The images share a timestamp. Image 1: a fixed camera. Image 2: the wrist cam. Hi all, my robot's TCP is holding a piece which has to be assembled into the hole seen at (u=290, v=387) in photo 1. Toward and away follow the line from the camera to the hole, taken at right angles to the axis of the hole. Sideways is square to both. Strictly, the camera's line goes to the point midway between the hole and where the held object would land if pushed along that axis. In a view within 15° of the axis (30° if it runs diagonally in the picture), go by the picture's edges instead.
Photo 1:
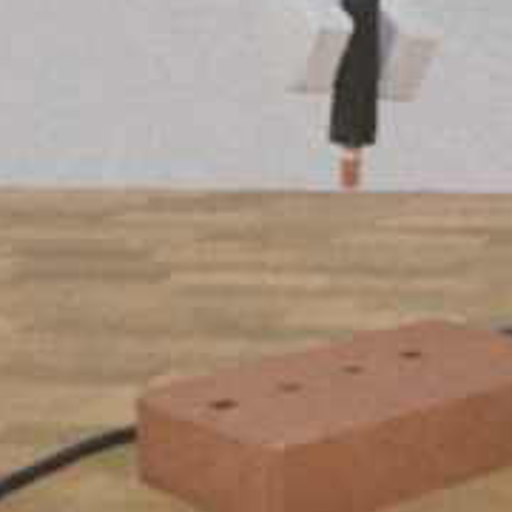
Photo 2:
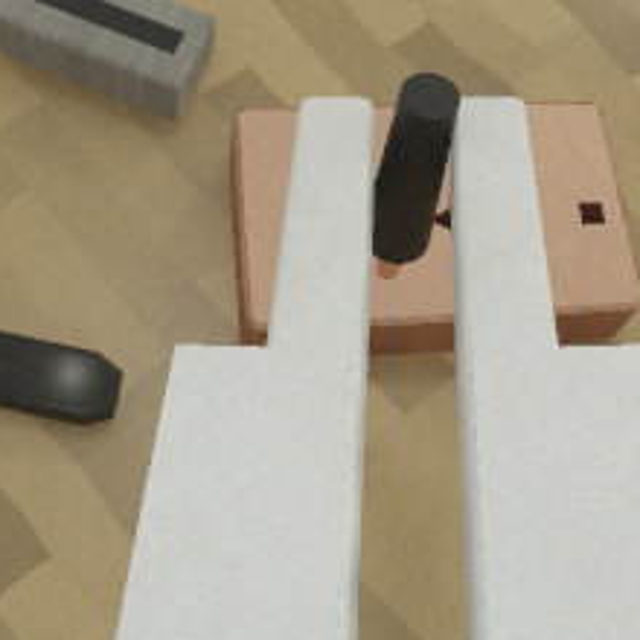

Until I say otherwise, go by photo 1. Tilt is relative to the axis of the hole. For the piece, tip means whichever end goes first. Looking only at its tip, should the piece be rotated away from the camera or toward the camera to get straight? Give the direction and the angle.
Toward the camera, 5.9°

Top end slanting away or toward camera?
toward

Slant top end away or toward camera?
away

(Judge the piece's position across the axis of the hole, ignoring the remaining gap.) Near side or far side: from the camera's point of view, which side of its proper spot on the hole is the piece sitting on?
Far side

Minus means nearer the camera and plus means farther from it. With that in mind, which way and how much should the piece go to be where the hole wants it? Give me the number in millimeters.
-47 mm

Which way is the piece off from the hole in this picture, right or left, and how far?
Right, 16 mm

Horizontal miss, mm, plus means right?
16 mm

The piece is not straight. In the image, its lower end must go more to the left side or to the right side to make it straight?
right
